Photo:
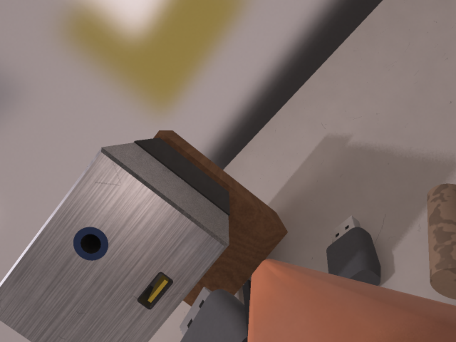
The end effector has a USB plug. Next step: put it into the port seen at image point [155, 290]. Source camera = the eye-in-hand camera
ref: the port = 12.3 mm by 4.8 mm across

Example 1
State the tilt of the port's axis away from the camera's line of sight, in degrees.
31°
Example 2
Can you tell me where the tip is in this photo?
(198, 310)
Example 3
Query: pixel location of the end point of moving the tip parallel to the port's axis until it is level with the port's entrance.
(203, 276)
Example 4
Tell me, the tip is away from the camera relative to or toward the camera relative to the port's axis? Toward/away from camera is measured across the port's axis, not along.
Toward
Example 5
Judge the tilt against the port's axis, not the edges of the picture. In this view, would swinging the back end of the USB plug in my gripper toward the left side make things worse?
No
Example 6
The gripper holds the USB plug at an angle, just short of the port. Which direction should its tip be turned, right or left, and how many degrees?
Right, 13 degrees
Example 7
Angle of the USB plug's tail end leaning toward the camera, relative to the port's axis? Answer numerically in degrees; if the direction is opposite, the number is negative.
17
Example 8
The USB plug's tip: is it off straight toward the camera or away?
Away, by 17°.
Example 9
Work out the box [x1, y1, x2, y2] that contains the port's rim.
[138, 272, 172, 308]
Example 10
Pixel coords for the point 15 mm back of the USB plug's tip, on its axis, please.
(212, 333)
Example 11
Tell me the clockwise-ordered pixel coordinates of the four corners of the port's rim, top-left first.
(160, 272), (172, 281), (149, 308), (138, 300)
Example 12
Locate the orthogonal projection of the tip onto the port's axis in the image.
(138, 327)
